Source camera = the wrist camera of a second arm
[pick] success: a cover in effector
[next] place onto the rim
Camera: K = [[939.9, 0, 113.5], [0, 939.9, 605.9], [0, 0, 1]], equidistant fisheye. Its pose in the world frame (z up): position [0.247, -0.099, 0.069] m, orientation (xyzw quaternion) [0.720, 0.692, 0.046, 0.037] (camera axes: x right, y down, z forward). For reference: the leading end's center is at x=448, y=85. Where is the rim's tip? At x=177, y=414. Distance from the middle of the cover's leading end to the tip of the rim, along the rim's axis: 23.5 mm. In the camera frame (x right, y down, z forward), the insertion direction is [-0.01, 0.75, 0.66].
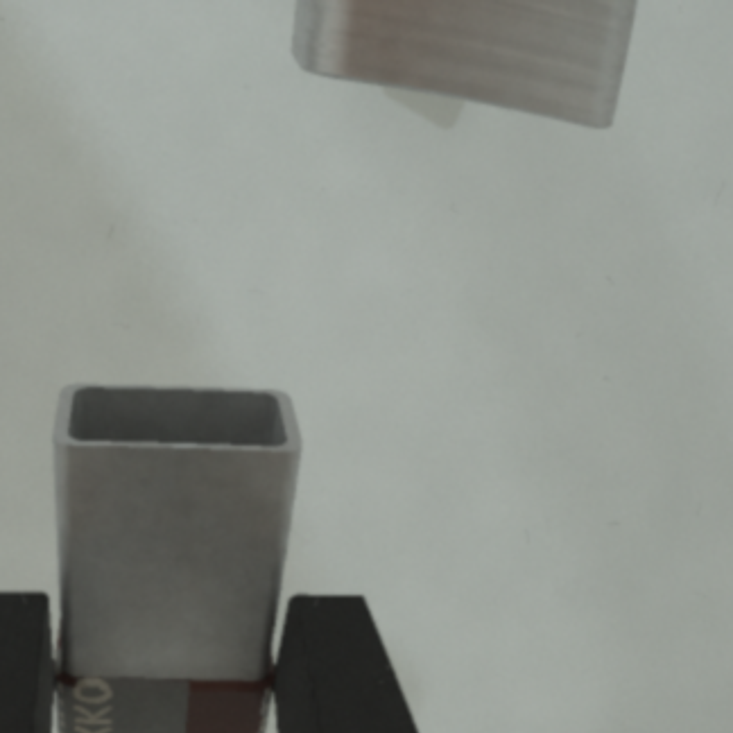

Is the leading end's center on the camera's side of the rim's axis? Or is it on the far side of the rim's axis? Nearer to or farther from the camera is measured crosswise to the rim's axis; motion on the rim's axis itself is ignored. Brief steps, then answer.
Leading end at x=448, y=85, rim at x=177, y=414
Gap along the axis ≈ 23.5 mm
Pushed straight on, it lands at x=397, y=408
Its miss has a component of 35.7 px away from the camera
Scale that way ≈ 6.77 px/mm
Offset = 35.7 / 6.77 = 5.3 mm
Answer: far side

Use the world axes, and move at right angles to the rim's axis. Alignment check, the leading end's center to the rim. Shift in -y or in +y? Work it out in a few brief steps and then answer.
Move right ≈ -15.3 mm, along [0.16, 0.97, 0.19]
Move away from the camera ≈ -5.3 mm, along [-0.54, 0.25, -0.80]
y: -15.3 × 0.97 + -5.3 × 0.25 = -16.2 mm
Answer: -y

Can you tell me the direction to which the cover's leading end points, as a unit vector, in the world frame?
[0.82, -0.06, -0.57]

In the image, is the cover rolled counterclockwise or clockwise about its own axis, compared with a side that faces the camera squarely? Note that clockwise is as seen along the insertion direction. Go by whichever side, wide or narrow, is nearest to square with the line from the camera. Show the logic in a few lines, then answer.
Across its leading end, its midline runs from x=293, y=61 to x=591, y=116
Square to the camera, that would run from x=295, y=57 to x=600, y=123
So it's rolled about 13° counterclockwise
Answer: counterclockwise

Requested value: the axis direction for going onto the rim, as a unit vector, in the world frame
[0.83, -0.03, -0.56]

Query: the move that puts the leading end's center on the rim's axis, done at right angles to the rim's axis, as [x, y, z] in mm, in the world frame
[0.4, -16.1, 1.3]

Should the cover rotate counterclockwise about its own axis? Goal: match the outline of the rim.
yes

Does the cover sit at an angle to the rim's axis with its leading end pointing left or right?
left
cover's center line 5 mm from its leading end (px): x=460, y=9
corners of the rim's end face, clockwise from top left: x=61, y=383, x=289, y=390, x=305, y=452, x=50, y=444
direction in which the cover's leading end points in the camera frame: [-0.04, 0.75, 0.66]
